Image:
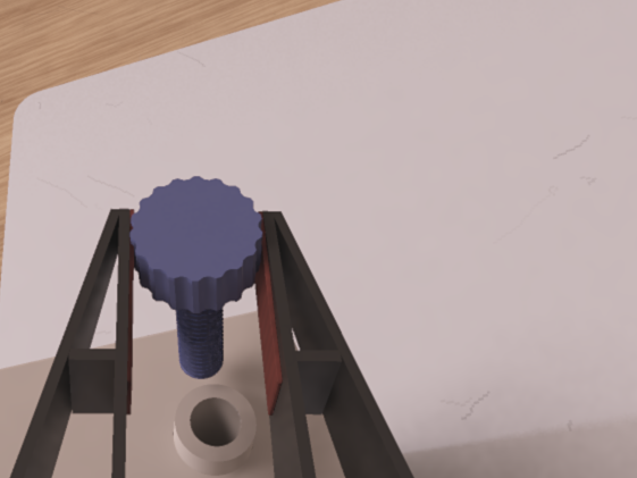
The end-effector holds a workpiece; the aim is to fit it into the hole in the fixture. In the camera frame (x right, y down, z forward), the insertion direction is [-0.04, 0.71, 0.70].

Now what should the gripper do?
Tilt the workpiece's tail end 5° to the right, pivoting on its leading end. Move the workpiece 3.8 mm to the right and 8.8 mm nearer to the camera. Then slide it straight in.
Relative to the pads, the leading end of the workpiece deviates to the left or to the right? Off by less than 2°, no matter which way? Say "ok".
right
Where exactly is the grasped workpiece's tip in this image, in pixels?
(201, 359)
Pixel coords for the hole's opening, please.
(215, 421)
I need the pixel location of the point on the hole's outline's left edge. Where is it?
(190, 417)
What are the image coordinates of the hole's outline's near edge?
(212, 446)
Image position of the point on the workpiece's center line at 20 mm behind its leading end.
(198, 294)
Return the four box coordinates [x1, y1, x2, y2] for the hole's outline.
[190, 397, 241, 446]
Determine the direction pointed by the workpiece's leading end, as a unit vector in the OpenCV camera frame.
[0.04, 0.72, 0.70]
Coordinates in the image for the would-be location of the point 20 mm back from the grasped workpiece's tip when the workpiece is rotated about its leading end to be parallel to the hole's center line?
(209, 294)
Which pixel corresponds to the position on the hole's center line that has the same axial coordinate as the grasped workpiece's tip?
(217, 409)
